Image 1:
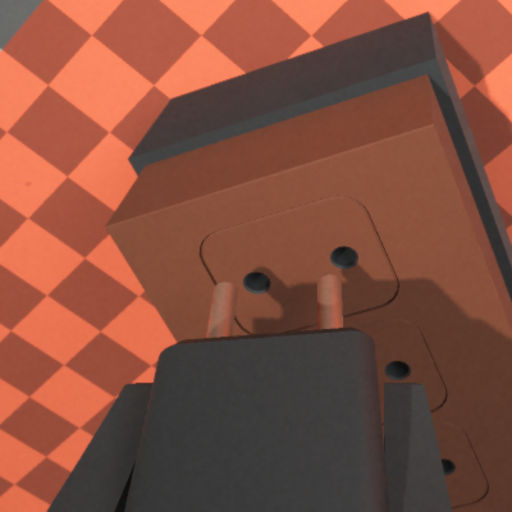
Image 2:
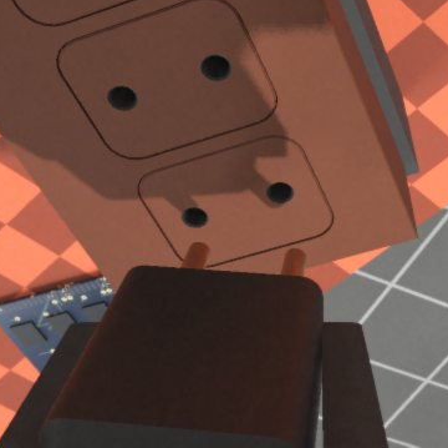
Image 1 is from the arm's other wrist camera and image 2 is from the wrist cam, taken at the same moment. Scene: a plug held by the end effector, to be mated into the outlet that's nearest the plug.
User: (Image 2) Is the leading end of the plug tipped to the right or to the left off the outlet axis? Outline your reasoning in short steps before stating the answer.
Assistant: Leading end at (247, 252)
30 mm back along its center line: (207, 384)
If it were straight, that would be at (229, 409)
The difference has a component of 25.4 px to the left
At about 6.61 px/mm, that's 25.4 / 6.61 = 3.8 mm
Its back end leans asin(3.8 / 30) = 7° that way, so its leading end points to the right
Answer: Right
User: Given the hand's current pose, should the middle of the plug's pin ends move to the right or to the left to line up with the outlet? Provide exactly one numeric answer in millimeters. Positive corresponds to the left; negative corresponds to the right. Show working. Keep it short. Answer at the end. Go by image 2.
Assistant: Leading end at (247, 252), outlet at (237, 205)
Gap along the axis ≈ 8.5 mm
Pushed straight in, it lands at (251, 220)
Its miss has a component of 16.3 px to the right
Scale that way ≈ 4.86 px/mm
Offset = 16.3 / 4.86 = 3.4 mm
Answer: 3.4
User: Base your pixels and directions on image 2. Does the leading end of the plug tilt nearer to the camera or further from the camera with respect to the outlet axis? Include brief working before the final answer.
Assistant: If it were straight, the plug would be seen about 48° from end-on
It's seen about 40° from end-on
Its back end leans 48 - 40 = 8° nearer to the camera, so its leading end points further from the camera
Answer: Further
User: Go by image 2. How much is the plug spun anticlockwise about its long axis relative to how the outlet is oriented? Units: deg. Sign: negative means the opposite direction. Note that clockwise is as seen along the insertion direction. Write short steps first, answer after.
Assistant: Across its leading end, its midline runs from (190, 249) to (306, 256)
Matched to the outlet, that would run from (194, 266) to (303, 239)
So it's rolled about 20° clockwise
Answer: -20
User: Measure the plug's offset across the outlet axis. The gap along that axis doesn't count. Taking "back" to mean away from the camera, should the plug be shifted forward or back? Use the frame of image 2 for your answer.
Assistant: forward
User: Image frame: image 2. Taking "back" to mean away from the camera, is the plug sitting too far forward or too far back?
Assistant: too far back
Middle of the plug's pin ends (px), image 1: (278, 284)
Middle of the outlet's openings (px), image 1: (300, 270)
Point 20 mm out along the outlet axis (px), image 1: (284, 349)
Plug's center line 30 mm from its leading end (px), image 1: (268, 451)
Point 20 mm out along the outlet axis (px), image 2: (225, 288)
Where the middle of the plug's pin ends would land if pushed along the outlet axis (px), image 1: (285, 253)
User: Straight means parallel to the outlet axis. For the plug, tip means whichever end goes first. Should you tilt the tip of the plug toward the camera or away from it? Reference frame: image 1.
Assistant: away
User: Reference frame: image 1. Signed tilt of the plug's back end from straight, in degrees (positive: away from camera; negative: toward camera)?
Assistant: +8°
